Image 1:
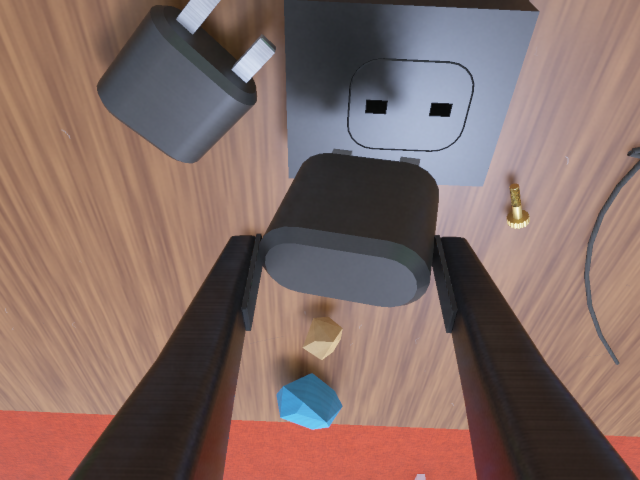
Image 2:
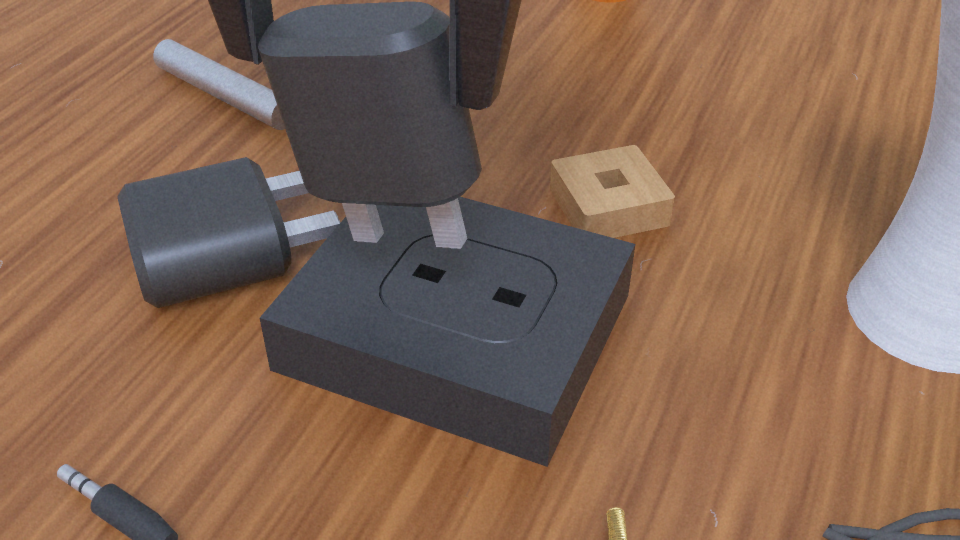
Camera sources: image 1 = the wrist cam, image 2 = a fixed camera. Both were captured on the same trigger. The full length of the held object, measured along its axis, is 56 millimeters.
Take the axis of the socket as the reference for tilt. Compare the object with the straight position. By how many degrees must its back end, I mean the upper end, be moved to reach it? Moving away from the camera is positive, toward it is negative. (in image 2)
-6.6°
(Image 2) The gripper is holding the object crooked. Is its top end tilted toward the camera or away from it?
away
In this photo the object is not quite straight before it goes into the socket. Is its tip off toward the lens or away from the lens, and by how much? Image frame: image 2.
Toward the lens, 6.6°
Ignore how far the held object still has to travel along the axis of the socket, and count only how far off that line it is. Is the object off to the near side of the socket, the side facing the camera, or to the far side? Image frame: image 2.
near
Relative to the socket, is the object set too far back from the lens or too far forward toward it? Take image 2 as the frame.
Too far forward toward the lens, 3.3 mm.
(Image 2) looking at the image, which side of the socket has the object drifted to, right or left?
left
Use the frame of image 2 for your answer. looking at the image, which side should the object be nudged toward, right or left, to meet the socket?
right
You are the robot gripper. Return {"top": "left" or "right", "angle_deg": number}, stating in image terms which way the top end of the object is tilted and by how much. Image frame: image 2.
{"top": "left", "angle_deg": 10.7}
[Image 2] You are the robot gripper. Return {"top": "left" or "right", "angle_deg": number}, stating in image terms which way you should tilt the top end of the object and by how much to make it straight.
{"top": "right", "angle_deg": 10.7}
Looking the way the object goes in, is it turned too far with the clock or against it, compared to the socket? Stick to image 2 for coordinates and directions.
Against it
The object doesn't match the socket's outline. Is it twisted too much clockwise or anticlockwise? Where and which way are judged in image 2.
anticlockwise
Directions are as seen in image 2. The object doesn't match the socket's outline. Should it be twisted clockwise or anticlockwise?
clockwise
